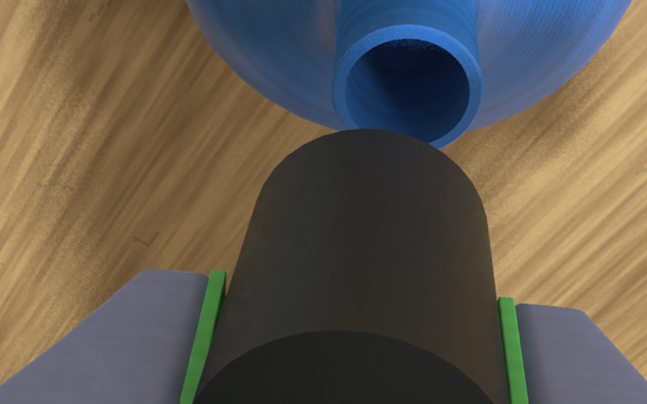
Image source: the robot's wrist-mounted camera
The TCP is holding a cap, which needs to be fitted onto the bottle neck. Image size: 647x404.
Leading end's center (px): [368, 234]
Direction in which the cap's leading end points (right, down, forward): [0.12, -0.41, 0.90]
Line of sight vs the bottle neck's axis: 30 deg
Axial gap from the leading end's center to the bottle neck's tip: 18.3 mm
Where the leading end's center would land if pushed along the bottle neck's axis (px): [373, 112]
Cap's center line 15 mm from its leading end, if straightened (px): [362, 376]
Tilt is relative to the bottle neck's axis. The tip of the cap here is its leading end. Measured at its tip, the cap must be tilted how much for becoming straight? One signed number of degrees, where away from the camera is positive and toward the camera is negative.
-9°
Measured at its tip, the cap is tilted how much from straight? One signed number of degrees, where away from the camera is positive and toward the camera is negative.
+9°
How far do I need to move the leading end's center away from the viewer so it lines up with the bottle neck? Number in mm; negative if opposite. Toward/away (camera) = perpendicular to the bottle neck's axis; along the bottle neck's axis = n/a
-2.0
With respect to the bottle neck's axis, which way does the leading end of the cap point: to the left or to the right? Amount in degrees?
Right, 1 deg
